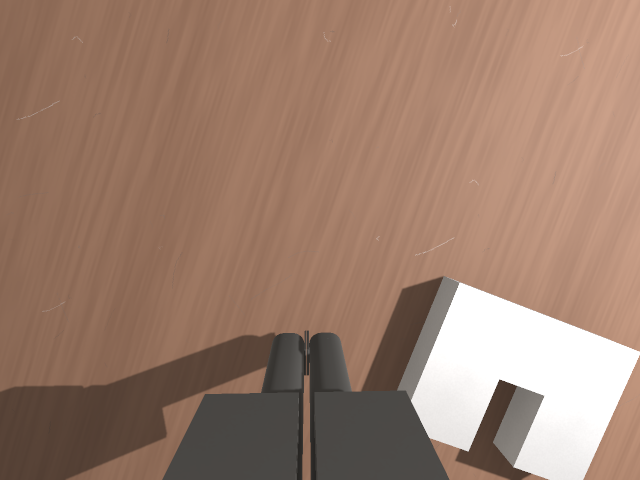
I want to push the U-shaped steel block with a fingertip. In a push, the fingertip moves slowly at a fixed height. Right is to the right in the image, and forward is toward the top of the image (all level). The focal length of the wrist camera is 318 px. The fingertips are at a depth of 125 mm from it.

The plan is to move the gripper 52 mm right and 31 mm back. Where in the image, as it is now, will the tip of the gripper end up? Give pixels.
(435, 414)

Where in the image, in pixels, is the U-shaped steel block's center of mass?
(511, 375)

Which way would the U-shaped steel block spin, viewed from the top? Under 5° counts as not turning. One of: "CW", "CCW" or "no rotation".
CCW

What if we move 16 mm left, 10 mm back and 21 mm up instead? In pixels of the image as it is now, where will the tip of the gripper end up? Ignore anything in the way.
(259, 398)

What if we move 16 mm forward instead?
(306, 300)
